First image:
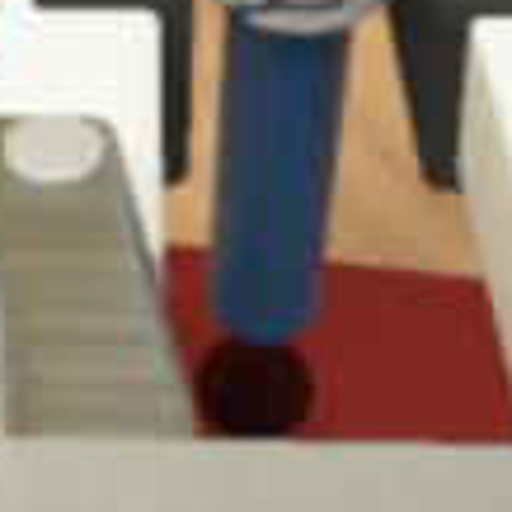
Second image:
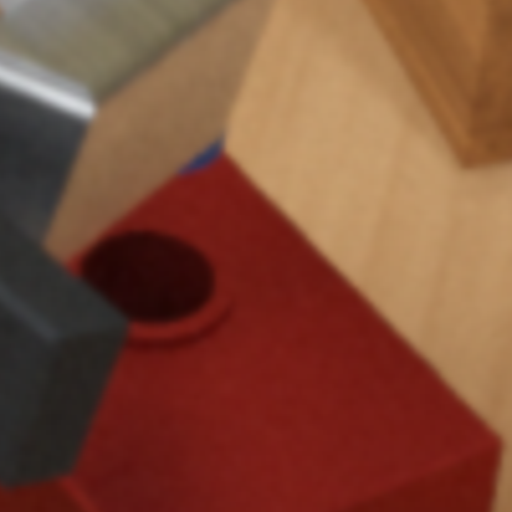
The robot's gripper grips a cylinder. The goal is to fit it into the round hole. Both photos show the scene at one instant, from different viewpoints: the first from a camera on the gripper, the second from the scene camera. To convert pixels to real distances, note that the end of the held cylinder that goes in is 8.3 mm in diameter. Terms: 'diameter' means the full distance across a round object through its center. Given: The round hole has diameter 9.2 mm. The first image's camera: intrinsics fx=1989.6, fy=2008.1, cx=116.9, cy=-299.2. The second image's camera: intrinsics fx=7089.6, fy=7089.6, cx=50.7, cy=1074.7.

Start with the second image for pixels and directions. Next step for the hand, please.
It's lined up and straight, so guide it straight in.

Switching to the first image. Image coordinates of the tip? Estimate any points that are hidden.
[262, 297]

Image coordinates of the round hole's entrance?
[254, 386]

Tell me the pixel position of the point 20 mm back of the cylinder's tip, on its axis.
[278, 126]

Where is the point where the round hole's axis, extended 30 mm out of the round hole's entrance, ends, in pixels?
[276, 144]

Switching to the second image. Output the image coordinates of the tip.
[162, 139]

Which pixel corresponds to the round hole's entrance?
[147, 277]

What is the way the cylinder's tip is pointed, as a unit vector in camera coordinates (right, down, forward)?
[-0.08, 0.65, 0.75]

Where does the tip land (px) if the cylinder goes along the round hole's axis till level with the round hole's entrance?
[146, 277]

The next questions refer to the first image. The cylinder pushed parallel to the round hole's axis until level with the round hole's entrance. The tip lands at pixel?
[254, 387]
